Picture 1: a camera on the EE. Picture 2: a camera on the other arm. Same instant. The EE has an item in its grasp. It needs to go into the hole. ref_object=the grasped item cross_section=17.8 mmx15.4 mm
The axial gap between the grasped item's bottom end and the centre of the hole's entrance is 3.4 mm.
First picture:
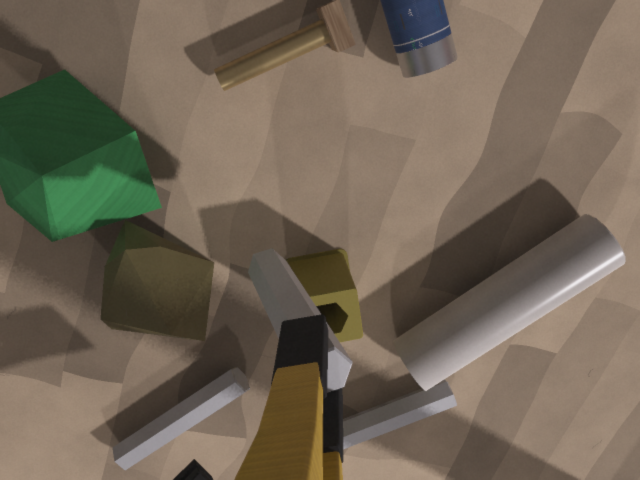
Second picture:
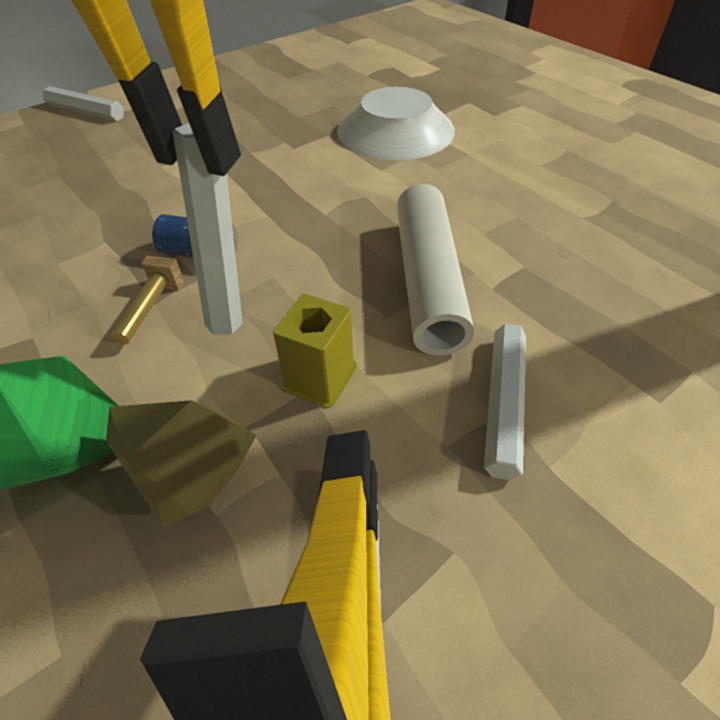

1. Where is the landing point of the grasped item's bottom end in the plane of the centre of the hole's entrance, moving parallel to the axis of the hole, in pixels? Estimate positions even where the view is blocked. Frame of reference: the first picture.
[266, 262]

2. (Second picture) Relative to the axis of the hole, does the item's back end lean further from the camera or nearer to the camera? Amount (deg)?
Further, 8°

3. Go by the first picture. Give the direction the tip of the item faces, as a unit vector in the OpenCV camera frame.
[-0.29, -0.35, 0.89]

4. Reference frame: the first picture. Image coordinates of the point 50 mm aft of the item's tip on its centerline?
[294, 315]

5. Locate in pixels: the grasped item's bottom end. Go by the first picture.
[266, 265]

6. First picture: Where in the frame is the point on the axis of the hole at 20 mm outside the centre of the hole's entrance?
[334, 341]

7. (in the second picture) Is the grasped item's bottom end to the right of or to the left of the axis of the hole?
Left

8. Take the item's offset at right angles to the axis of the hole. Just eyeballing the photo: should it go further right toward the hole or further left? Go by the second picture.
It should go further right.

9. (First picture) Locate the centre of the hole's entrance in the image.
[328, 319]

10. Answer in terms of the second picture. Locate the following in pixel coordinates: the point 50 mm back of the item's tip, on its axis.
[210, 229]

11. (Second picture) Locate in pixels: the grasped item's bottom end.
[223, 325]

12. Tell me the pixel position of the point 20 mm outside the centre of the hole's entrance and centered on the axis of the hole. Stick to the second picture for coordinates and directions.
[308, 289]

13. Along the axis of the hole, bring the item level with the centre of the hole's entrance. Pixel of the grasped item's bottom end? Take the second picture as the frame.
[225, 330]

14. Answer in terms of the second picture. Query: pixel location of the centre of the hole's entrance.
[312, 320]

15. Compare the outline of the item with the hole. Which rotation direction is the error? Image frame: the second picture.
Counterclockwise

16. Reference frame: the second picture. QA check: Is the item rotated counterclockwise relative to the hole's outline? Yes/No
Yes

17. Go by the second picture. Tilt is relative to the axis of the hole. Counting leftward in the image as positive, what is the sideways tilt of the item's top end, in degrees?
-7°

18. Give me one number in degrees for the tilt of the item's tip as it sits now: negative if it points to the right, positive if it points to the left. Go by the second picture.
+7°

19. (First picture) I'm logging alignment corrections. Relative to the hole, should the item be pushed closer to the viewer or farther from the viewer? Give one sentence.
It should be pushed farther from the viewer.

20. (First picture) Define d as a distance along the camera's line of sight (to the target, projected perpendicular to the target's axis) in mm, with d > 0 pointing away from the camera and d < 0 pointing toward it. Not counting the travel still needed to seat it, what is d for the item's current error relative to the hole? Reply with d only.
-34.5
